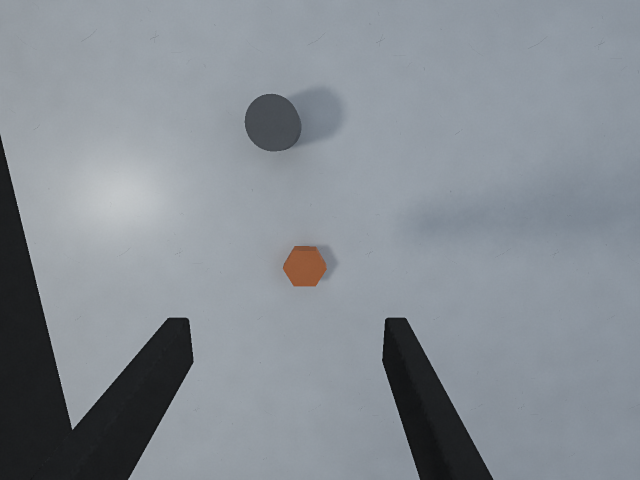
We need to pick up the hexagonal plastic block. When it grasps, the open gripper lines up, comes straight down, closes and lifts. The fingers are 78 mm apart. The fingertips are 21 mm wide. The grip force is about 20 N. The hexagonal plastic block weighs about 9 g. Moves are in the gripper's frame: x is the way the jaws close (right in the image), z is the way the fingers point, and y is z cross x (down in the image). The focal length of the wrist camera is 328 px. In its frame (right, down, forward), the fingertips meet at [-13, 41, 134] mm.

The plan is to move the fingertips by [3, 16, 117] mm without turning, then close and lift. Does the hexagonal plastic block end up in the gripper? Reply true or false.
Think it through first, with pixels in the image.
Open fingertips: [252, 272] and [354, 272]
Their height above the table: 24 mm
Way in: clear.
Between the pads: nothing. They close 11 mm short of it.
Answer: false

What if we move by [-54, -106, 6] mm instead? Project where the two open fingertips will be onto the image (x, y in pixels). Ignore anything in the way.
[0, 50] and [238, 54]

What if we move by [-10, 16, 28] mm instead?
[194, 336] and [350, 336]
